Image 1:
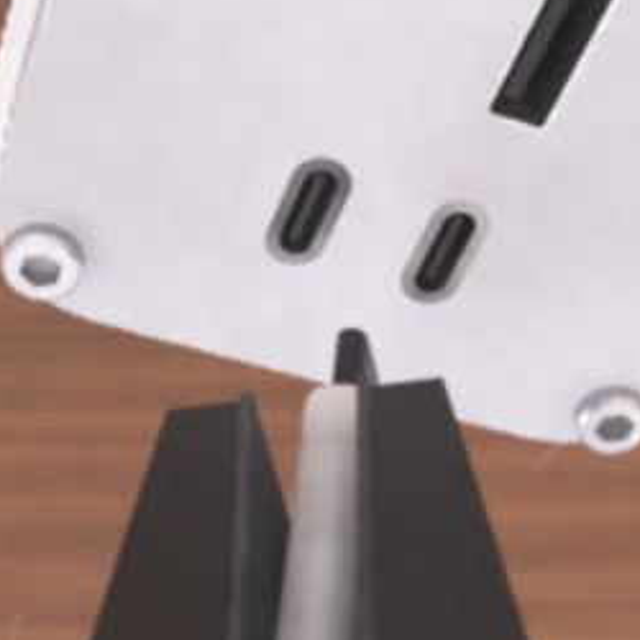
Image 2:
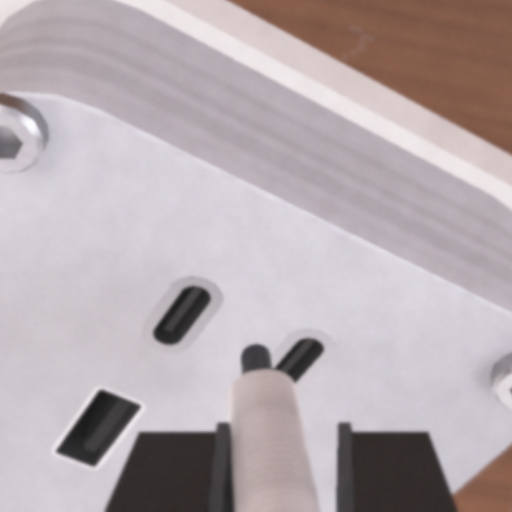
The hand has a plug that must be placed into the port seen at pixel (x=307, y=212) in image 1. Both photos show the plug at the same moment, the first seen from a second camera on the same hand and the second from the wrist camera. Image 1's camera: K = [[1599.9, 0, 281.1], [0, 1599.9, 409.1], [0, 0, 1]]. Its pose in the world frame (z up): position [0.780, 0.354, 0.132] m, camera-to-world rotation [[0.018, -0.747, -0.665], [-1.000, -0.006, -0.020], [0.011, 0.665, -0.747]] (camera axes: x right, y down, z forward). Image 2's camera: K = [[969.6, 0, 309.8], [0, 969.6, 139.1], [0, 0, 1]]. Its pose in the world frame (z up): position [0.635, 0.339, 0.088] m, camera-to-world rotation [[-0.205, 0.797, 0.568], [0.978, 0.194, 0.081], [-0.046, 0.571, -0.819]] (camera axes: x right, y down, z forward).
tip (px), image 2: (256, 384)

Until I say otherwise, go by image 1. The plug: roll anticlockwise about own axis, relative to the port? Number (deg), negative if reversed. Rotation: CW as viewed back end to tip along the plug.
30.9

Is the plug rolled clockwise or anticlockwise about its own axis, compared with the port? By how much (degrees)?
30.9° anticlockwise
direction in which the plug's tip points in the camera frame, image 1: [0.11, -0.84, 0.54]

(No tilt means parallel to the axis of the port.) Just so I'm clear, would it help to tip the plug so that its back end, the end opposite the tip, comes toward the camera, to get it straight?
Yes

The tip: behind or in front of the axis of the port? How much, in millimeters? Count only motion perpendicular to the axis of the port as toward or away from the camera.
7.6 mm behind

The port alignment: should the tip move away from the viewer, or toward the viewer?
toward
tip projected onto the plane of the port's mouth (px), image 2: (265, 305)
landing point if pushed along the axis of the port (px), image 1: (353, 284)

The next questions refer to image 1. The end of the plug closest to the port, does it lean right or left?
It leans right.

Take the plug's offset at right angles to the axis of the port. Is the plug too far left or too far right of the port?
right

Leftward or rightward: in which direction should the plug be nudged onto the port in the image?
Leftward
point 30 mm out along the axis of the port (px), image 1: (318, 467)
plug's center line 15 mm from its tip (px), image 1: (341, 519)
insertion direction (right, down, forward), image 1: [-0.01, -0.66, 0.75]
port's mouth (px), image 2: (293, 365)
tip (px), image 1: (358, 355)
